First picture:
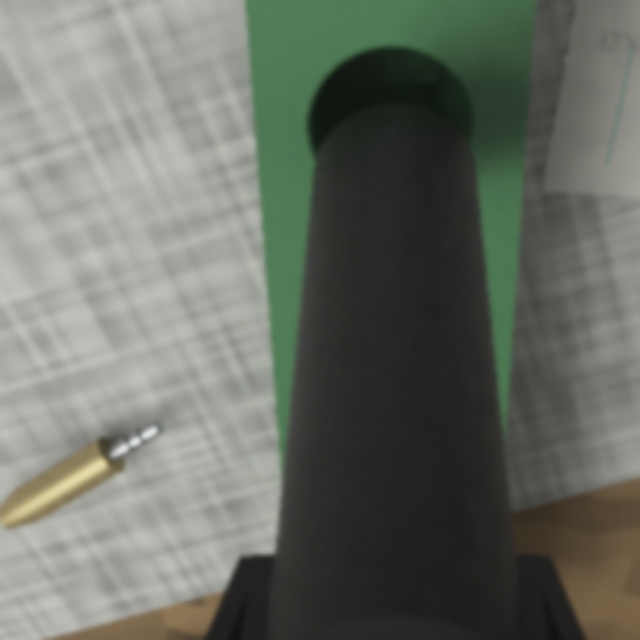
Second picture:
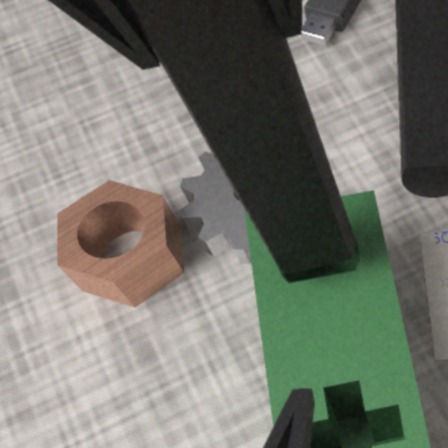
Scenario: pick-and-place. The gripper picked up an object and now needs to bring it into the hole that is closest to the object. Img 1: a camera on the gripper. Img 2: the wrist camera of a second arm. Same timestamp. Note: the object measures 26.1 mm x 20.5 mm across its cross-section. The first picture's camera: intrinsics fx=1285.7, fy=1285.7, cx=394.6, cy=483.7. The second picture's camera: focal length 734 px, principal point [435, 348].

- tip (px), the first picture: [395, 182]
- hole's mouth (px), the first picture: [390, 126]
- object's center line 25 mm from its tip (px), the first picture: [395, 265]
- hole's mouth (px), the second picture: [318, 256]
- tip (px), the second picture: [314, 246]
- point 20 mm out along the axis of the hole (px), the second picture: [308, 222]
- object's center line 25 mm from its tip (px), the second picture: [294, 202]
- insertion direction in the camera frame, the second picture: [0.01, 0.40, 0.92]
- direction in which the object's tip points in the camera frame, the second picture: [0.07, 0.37, 0.92]
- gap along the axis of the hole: 12.0 mm
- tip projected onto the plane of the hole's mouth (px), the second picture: [320, 265]
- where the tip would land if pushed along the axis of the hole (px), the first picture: [389, 148]
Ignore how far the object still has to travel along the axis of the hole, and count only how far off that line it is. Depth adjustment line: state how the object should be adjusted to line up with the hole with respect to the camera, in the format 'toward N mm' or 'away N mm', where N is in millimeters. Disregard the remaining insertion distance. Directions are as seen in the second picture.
away 3.7 mm
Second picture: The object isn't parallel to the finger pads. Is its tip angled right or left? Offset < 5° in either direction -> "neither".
neither
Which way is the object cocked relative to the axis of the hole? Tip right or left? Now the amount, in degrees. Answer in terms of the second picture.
4.1° right
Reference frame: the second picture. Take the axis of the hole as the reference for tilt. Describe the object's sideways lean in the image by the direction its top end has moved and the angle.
Left, 4.1°
